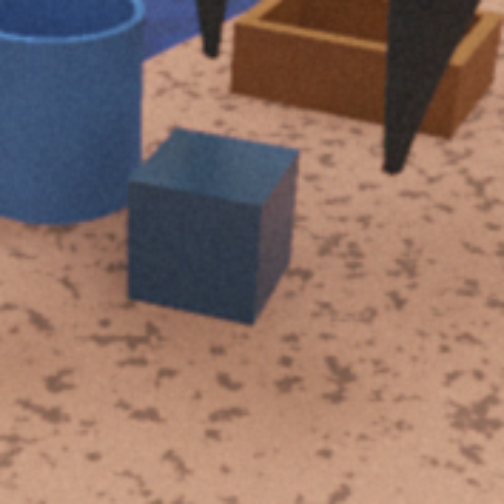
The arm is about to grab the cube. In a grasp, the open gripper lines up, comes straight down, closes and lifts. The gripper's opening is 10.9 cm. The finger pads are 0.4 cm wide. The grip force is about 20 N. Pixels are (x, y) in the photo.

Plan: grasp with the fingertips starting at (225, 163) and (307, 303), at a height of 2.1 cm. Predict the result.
It slips out of the fingers as they lift.
